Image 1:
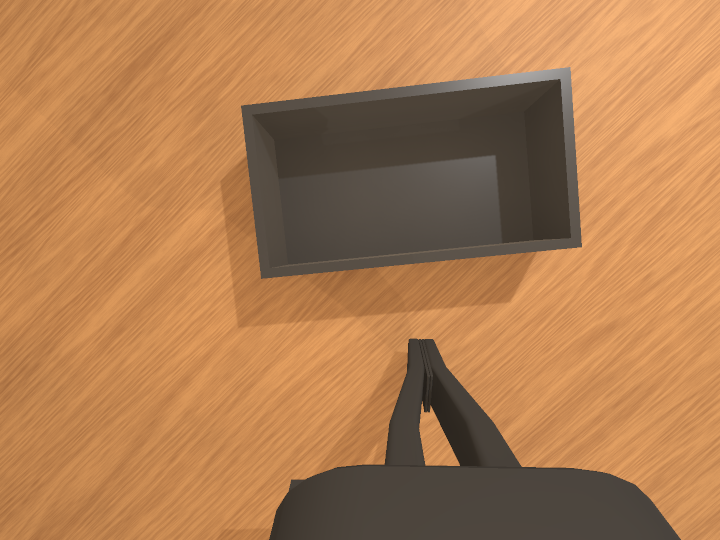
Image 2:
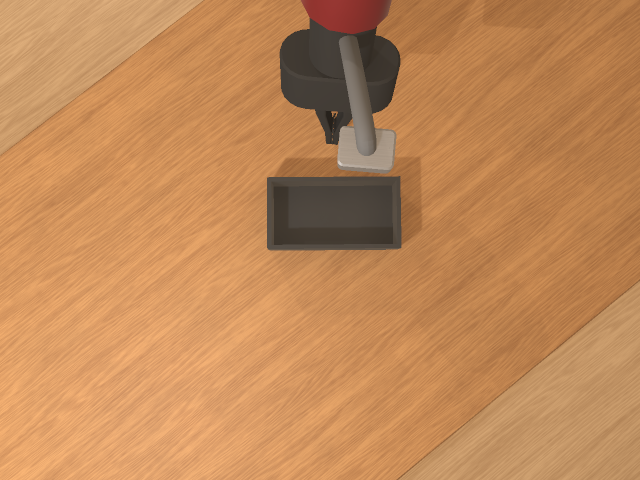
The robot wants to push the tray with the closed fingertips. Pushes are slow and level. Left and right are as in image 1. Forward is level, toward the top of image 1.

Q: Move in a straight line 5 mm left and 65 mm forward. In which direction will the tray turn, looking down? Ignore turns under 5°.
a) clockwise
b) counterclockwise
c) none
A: c
